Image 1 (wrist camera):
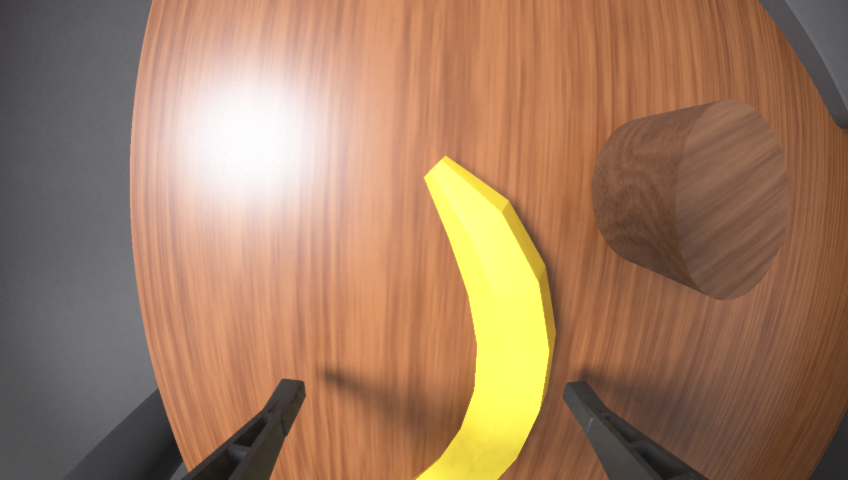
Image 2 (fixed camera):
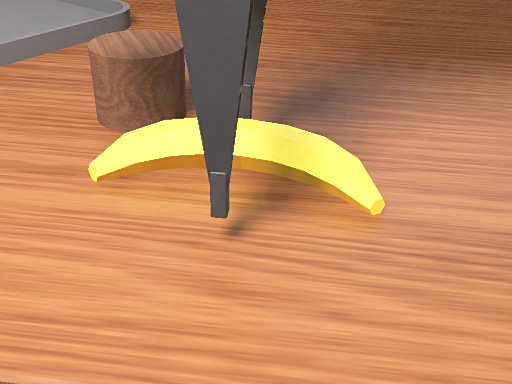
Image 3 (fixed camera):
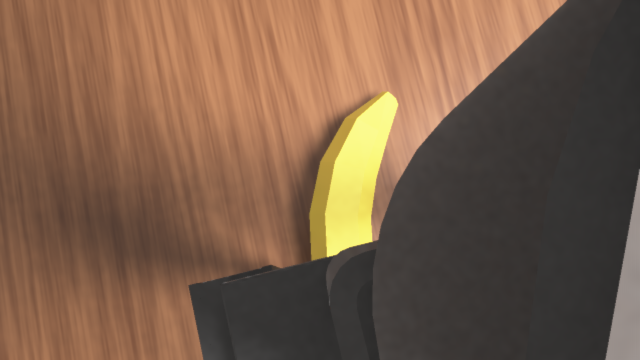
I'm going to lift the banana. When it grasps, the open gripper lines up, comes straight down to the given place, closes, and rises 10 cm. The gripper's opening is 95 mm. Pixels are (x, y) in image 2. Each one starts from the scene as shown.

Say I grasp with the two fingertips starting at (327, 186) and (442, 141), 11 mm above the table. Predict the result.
It slips out of the fingers as they lift.

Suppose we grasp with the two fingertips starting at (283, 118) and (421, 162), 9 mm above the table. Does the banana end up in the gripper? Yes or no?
No

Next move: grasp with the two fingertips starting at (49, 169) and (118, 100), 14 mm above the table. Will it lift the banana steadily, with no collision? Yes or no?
No

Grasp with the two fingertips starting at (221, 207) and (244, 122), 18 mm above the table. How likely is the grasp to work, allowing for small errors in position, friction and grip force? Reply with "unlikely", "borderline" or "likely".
borderline
